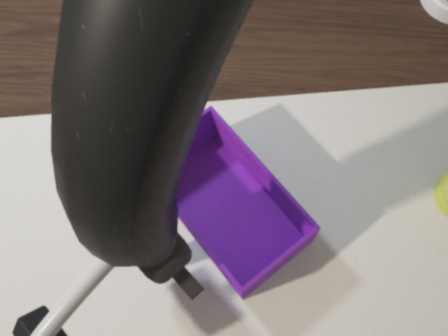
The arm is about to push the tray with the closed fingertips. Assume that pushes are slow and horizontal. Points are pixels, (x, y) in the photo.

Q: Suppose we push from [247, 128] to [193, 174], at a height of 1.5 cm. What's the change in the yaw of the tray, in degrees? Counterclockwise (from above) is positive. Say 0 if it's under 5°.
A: 31
